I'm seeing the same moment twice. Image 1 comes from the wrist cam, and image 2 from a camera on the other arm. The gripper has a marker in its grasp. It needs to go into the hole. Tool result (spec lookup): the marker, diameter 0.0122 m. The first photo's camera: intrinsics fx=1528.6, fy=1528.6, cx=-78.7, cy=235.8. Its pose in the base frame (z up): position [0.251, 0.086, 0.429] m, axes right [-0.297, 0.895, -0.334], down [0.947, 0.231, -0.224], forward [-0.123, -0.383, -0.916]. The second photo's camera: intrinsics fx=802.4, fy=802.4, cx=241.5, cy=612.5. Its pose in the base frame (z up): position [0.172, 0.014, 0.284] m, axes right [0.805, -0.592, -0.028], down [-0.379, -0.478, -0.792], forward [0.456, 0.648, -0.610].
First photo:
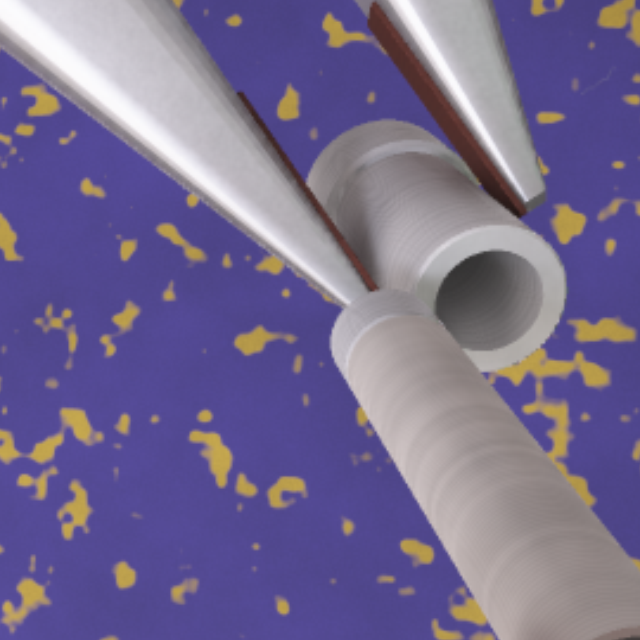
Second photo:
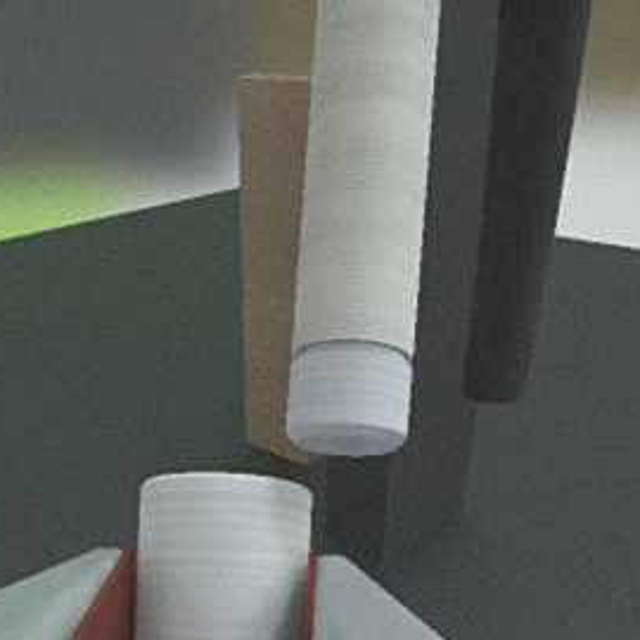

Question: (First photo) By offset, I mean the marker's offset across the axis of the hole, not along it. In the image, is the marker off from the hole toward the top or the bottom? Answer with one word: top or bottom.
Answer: bottom

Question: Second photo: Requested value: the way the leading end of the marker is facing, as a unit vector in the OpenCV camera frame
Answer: [-0.07, 1.00, 0.02]

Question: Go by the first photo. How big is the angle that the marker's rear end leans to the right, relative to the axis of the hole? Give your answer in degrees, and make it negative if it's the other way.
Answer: -3

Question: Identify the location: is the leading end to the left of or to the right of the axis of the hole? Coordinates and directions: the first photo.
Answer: left

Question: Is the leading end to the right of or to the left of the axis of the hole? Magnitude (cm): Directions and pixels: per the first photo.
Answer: left, 1.36 cm

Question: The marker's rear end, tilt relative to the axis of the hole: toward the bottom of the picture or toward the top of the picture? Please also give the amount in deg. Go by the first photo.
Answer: up, 1°

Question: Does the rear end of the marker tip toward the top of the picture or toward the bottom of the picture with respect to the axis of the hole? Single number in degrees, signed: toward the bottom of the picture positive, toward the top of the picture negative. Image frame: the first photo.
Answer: -1

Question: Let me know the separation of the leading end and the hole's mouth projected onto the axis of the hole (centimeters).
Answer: 0.37 cm

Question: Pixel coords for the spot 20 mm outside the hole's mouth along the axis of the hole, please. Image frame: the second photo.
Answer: (234, 309)

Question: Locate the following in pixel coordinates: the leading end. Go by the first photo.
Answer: (381, 335)

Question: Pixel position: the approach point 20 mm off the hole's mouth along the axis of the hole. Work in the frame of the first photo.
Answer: (561, 372)

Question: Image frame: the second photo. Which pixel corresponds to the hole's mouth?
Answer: (226, 489)

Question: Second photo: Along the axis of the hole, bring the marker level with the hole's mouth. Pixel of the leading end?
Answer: (343, 482)

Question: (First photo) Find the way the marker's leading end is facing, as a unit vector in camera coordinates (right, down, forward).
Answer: [0.02, -0.33, 0.95]

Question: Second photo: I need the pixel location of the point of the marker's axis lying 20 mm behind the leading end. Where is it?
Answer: (359, 249)

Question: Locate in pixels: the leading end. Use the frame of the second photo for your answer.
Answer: (344, 446)

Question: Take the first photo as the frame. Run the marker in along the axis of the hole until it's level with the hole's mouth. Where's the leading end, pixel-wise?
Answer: (371, 322)

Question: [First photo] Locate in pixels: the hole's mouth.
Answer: (489, 301)

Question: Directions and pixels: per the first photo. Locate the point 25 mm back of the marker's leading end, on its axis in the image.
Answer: (448, 432)

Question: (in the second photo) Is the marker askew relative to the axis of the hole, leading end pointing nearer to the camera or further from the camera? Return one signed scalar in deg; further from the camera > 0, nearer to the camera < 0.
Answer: 2
